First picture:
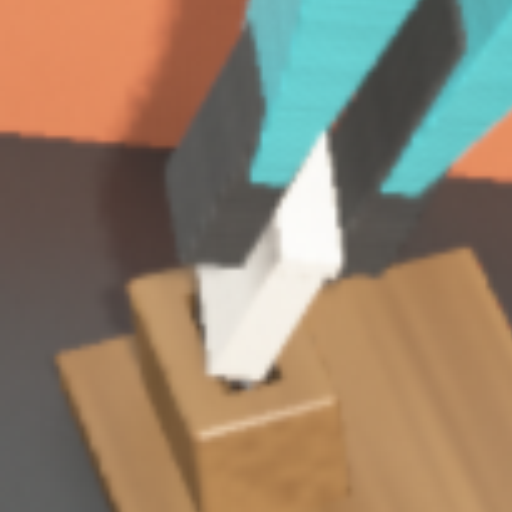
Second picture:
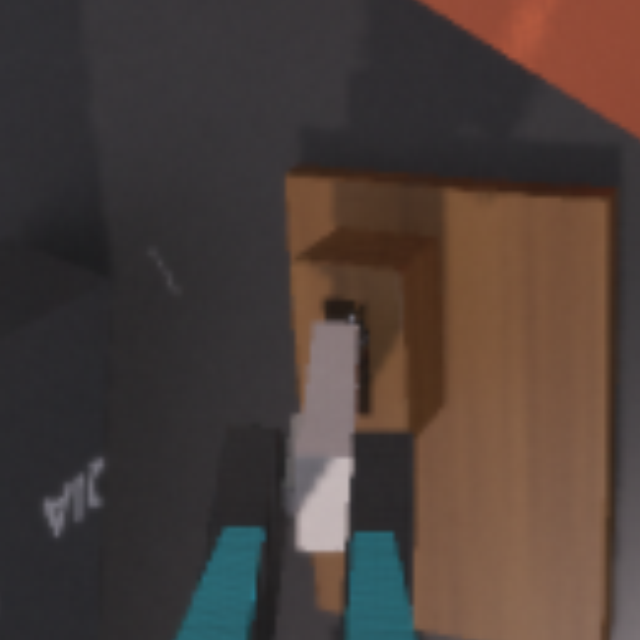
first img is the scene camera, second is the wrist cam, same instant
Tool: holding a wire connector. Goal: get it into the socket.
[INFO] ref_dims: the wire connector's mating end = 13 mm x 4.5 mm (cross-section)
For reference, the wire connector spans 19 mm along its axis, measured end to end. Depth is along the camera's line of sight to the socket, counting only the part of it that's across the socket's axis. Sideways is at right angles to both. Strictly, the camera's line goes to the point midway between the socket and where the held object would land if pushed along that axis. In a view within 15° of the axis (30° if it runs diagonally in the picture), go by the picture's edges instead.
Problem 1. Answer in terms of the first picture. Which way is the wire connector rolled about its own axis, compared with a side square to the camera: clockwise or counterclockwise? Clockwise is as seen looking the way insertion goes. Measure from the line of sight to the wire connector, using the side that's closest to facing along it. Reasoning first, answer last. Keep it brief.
Across its leading end, its midline runs from (201, 310) to (252, 316)
Square to the camera, that would run from (204, 299) to (250, 327)
So it's rolled about 30° counterclockwise
=> Counterclockwise
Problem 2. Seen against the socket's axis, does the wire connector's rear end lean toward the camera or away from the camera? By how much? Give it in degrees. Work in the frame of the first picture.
Toward, 17 deg
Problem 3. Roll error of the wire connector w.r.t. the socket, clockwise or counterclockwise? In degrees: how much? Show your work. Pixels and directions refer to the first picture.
Across its leading end, its midline runs from (201, 310) to (252, 316)
Matched to the socket, that would run from (202, 314) to (252, 312)
So it's rolled about 9° clockwise
=> Clockwise, 9 deg
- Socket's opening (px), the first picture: (232, 337)
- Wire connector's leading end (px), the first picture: (227, 313)
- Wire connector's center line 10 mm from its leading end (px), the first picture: (266, 247)
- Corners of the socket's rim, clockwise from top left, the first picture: (181, 295), (239, 280), (284, 380), (225, 395)
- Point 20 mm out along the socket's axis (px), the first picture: (208, 153)
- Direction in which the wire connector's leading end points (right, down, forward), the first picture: [-0.45, 0.55, 0.70]
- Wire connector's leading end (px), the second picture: (335, 366)
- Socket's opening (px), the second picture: (347, 357)
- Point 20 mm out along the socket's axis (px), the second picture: (256, 439)
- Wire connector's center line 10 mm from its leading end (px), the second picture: (329, 435)
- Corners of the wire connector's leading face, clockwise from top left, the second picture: (313, 319), (358, 322), (356, 409), (314, 406)
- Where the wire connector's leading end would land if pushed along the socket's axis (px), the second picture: (346, 356)
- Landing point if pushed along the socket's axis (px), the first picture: (230, 336)
